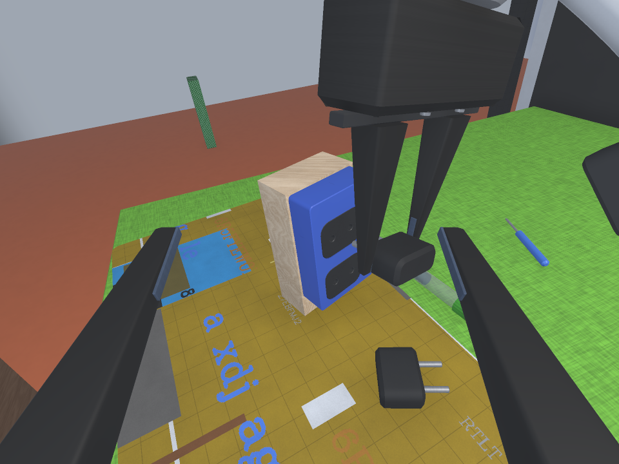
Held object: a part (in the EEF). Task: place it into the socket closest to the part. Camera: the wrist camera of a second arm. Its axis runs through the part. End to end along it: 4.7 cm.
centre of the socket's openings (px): (341, 232)
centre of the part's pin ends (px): (362, 239)
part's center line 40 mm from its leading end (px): (408, 261)
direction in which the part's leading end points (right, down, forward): [-0.62, -0.34, 0.70]
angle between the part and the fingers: 86°
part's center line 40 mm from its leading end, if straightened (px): (409, 264)
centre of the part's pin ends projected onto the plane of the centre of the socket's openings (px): (344, 229)
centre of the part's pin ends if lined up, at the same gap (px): (359, 242)
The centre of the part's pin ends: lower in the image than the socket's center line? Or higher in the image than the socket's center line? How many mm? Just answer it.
higher, 3.2 mm
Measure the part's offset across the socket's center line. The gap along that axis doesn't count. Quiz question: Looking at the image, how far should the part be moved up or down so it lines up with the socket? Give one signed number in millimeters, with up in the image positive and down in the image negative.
-3.2 mm
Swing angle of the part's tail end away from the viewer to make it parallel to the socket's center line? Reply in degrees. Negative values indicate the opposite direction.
4
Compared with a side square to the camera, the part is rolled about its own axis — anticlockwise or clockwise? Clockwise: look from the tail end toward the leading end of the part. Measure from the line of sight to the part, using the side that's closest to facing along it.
anticlockwise
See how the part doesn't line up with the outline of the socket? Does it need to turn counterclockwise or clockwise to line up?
counterclockwise
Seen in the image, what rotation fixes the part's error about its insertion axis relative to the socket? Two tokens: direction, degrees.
anticlockwise 12
